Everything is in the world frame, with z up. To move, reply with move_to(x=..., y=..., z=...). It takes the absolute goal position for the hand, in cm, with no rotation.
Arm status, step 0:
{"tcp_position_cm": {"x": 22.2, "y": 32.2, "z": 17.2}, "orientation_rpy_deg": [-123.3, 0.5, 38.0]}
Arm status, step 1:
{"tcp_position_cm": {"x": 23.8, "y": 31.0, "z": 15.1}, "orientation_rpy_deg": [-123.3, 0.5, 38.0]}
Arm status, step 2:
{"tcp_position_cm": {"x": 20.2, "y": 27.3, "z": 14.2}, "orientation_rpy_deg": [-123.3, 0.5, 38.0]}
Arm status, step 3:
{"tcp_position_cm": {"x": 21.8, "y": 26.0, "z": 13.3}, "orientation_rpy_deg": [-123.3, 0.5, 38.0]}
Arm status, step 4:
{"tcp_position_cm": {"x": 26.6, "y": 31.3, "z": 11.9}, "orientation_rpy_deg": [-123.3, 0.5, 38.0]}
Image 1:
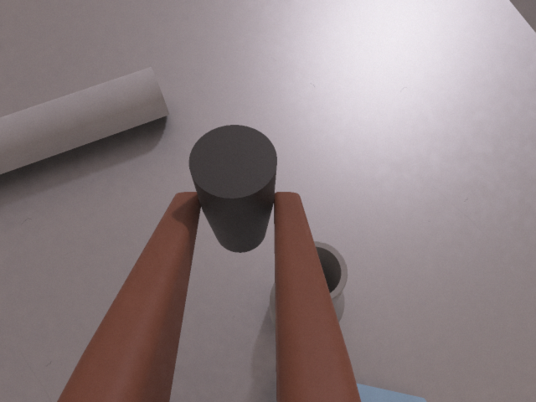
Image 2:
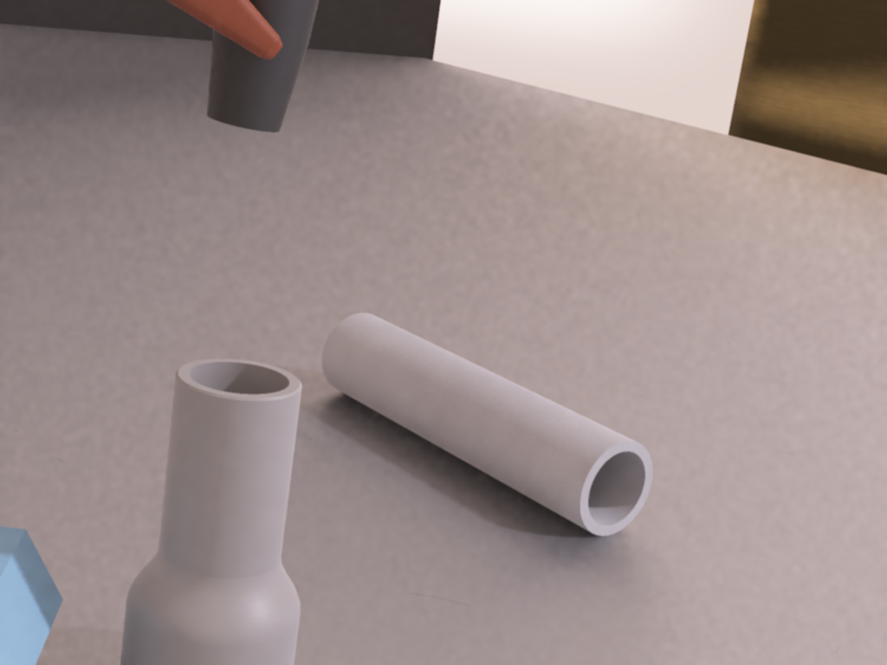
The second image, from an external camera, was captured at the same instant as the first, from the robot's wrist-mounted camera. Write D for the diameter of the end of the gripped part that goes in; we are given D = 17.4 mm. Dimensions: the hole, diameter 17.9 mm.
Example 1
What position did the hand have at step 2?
{"x": 20.2, "y": 27.3, "z": 14.2}

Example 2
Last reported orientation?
[-123.3, 0.5, 38.0]

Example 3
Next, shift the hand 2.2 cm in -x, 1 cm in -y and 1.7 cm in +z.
move_to(x=24.4, y=30.3, z=13.6)
